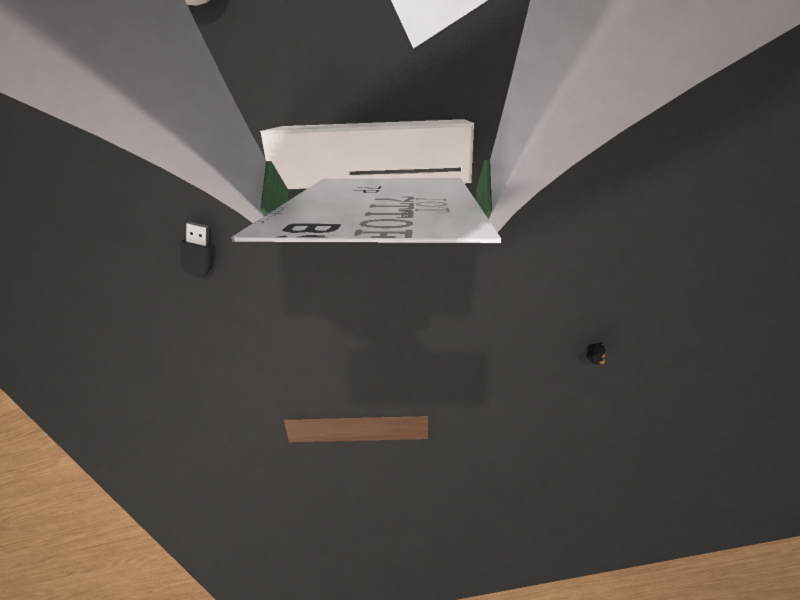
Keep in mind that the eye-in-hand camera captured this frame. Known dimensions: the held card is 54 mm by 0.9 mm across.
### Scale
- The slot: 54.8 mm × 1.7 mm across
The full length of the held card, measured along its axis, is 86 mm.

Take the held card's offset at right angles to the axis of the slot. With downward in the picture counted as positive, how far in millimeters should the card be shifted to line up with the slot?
+3 mm

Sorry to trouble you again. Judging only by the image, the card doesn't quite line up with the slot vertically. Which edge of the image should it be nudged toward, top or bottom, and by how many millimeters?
Bottom, 3 mm

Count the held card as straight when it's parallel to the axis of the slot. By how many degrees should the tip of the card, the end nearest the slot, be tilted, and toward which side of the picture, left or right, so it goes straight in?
1.7° to the left

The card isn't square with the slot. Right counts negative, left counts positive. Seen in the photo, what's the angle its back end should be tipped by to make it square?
-1.7°

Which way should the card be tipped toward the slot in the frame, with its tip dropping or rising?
rising

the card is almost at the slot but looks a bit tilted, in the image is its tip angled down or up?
its tip is angled down.

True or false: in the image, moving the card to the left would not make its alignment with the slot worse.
False

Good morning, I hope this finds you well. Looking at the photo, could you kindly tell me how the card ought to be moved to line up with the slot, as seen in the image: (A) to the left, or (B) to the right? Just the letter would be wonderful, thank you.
B

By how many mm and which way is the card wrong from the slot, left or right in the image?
5 mm left
